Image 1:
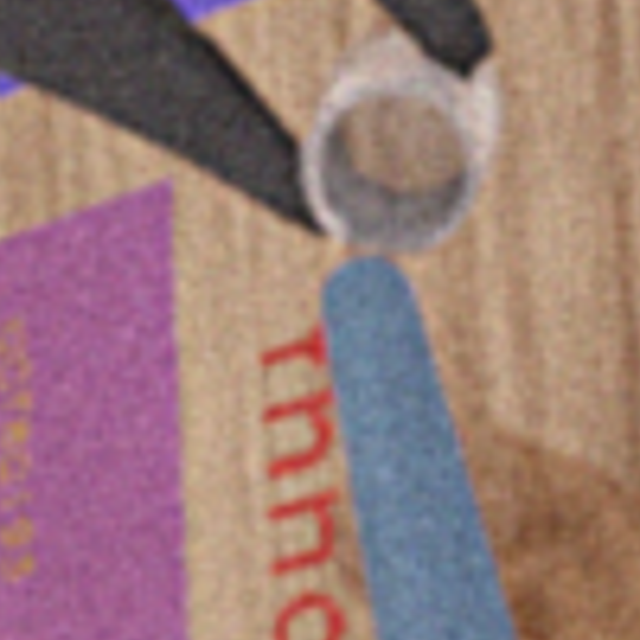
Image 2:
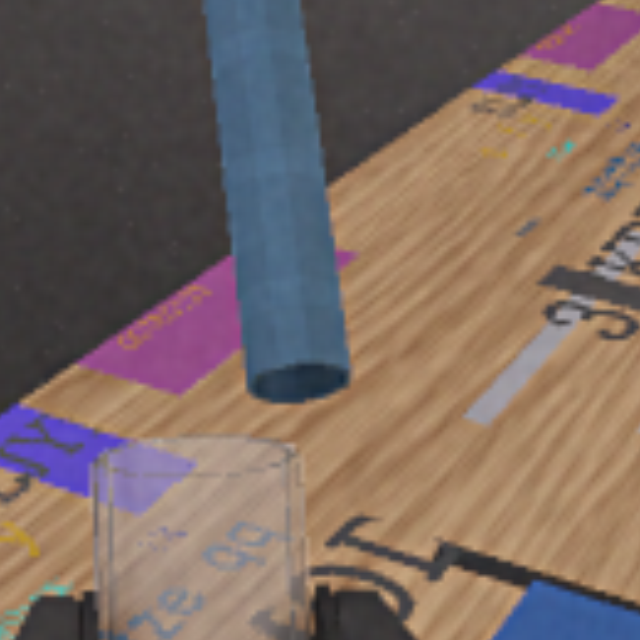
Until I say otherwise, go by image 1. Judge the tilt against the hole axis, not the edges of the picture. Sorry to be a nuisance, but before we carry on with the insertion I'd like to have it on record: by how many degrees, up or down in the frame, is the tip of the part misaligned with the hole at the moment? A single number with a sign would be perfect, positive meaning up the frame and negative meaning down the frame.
+4°
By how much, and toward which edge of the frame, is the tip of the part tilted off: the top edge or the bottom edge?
4° toward the top edge
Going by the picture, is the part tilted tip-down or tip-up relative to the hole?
tip-up
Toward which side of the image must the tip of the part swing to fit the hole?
Right
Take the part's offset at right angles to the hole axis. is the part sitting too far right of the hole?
no
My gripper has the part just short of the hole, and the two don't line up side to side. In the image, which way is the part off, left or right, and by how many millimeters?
Left, 2 mm
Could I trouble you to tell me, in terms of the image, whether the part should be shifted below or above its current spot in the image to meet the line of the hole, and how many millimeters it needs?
Above, 11 mm
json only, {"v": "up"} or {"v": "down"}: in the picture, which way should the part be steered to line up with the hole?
{"v": "up"}
